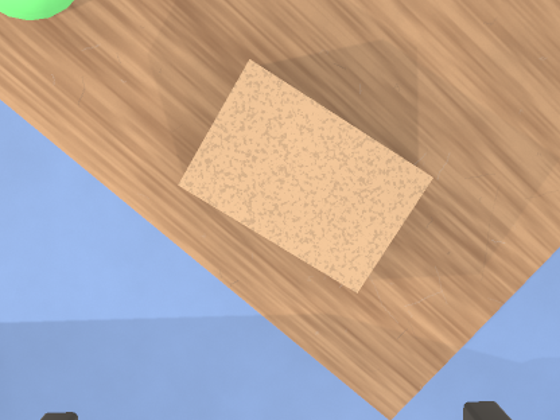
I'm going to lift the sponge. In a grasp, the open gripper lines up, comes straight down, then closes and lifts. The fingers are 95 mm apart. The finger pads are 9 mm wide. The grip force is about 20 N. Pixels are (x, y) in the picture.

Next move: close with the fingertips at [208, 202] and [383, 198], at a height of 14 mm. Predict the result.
A finger hits the sponge on the way in.
